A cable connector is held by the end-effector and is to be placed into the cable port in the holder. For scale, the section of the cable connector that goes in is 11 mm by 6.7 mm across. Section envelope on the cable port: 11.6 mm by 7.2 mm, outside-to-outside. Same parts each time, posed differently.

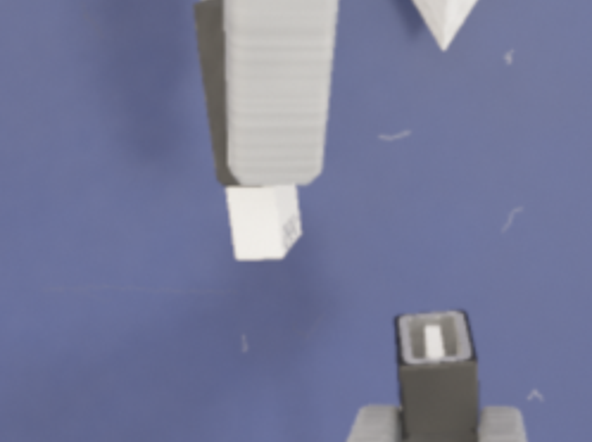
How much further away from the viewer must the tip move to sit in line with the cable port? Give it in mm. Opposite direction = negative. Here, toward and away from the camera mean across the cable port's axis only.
-9

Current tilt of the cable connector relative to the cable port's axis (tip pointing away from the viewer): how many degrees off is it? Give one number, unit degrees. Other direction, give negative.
-8

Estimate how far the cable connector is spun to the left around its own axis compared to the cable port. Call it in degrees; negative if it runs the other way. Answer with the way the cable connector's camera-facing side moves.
12

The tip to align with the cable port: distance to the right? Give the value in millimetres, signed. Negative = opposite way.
23

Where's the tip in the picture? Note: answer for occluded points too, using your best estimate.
[269, 246]

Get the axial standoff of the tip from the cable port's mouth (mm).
12

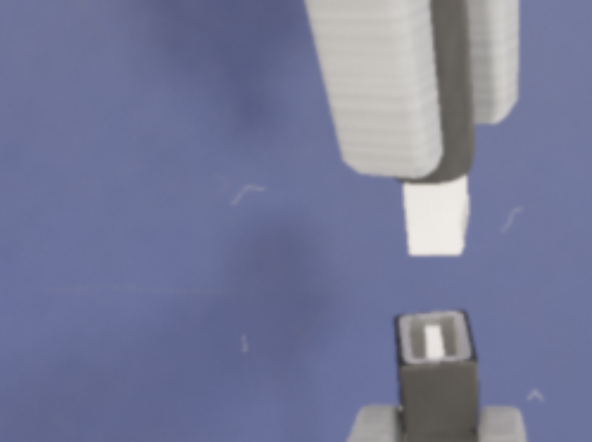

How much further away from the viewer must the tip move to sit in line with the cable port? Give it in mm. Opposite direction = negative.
2

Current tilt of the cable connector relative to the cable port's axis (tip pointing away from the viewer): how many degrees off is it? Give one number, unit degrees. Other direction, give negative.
1

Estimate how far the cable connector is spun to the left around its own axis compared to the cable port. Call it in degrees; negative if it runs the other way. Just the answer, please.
11

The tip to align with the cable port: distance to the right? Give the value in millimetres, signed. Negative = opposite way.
-1

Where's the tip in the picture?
[439, 236]

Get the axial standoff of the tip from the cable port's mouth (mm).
17

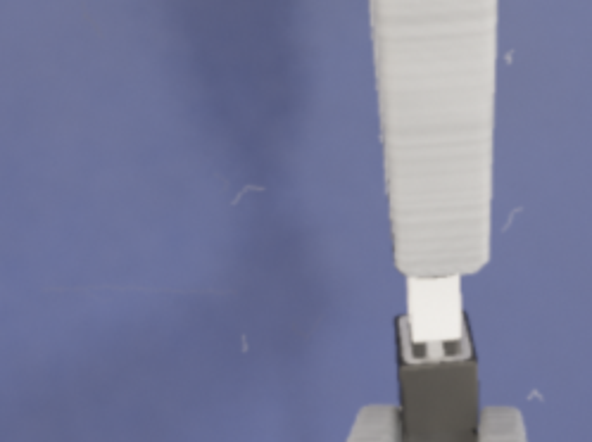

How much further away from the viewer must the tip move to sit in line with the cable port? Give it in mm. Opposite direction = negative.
0

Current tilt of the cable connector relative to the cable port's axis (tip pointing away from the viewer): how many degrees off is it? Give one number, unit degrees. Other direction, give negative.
0

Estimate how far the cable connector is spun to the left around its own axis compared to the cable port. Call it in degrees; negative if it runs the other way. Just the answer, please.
0

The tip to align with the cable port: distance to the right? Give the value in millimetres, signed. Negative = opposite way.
0

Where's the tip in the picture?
[433, 321]

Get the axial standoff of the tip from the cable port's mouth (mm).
3

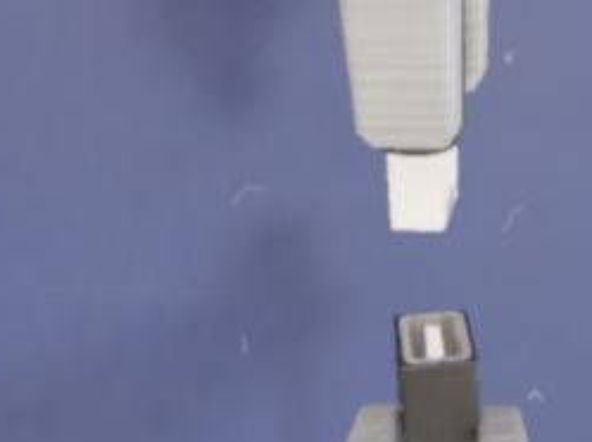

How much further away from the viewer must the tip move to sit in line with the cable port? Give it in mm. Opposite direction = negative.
4

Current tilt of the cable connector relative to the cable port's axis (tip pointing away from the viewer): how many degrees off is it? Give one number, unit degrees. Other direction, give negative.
0

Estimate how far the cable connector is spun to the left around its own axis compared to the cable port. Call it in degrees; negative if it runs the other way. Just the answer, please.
15

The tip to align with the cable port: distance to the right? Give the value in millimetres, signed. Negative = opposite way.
0

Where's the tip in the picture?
[425, 212]

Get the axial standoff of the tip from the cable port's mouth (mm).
21
